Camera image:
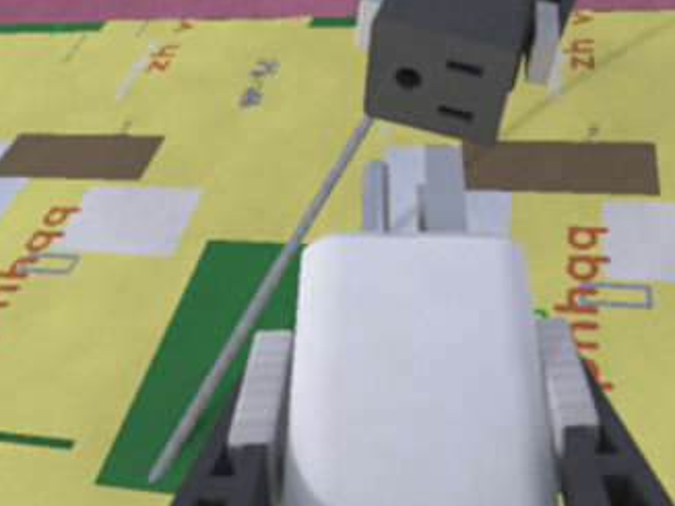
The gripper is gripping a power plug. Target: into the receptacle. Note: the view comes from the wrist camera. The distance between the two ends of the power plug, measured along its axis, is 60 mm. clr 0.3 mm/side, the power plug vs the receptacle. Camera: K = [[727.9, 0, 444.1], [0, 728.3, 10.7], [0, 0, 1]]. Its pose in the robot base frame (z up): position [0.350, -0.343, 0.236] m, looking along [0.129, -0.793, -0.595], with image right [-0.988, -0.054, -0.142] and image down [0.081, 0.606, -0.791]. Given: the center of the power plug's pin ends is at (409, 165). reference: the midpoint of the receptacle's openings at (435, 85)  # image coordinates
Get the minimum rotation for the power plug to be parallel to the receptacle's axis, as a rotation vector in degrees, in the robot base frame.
[14, -1, -14]
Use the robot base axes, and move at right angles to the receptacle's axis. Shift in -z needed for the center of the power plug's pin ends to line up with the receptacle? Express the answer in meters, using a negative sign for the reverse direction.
0.002
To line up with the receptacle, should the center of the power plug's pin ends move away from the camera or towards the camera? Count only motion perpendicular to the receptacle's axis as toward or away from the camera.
Away
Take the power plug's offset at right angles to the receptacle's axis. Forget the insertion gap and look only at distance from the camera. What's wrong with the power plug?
Too close to the camera.
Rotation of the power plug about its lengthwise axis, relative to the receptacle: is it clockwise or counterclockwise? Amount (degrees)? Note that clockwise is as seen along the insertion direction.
Clockwise, 1°
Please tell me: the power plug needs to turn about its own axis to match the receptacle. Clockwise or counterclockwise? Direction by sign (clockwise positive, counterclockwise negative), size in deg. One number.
-1
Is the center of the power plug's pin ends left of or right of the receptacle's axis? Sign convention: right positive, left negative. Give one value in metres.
0.000
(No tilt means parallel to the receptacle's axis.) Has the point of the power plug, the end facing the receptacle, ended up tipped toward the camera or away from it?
Toward the camera
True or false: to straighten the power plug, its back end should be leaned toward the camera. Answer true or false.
true
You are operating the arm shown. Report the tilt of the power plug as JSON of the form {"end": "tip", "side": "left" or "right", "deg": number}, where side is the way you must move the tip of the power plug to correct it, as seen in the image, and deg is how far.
{"end": "tip", "side": "right", "deg": 18}
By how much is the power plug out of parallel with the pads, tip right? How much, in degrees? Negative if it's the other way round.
0
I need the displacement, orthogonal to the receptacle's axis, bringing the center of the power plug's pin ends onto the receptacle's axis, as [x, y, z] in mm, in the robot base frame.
[1.0, 0.0, -2.0]
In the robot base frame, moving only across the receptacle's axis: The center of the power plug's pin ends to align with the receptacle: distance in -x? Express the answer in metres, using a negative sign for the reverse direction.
-0.001
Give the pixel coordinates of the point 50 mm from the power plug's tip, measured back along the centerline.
(417, 501)
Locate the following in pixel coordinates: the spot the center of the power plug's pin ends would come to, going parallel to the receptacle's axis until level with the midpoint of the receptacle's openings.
(439, 78)
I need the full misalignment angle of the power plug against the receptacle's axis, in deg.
20°
